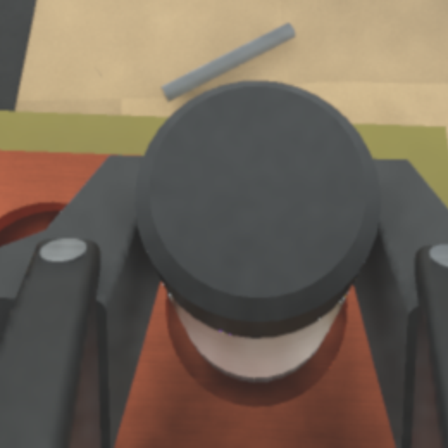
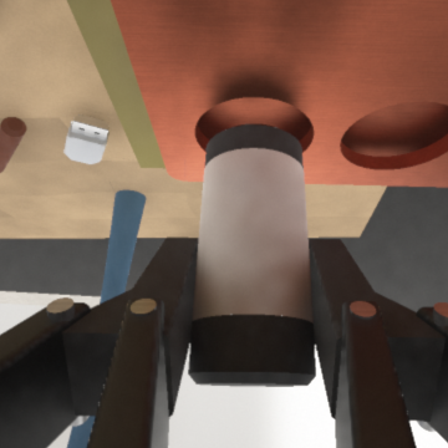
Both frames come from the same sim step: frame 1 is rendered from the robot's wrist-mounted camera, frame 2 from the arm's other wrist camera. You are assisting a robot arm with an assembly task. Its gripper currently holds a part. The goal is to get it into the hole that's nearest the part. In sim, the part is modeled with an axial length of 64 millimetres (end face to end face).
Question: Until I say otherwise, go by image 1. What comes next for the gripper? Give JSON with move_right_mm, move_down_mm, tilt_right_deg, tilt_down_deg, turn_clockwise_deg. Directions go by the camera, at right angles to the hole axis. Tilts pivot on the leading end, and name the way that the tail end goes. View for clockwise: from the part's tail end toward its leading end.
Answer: {"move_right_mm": 0.0, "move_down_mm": -0.5, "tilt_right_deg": 0, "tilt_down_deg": 0, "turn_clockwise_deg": 0}
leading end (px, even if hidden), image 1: (256, 298)
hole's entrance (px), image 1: (256, 300)
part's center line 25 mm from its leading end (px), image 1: (256, 266)
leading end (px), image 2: (254, 148)
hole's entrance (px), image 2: (254, 136)
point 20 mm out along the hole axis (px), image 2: (253, 193)
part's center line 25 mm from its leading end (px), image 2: (253, 224)
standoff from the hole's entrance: 4.7 mm
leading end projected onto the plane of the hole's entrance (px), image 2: (254, 135)
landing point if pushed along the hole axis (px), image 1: (256, 303)
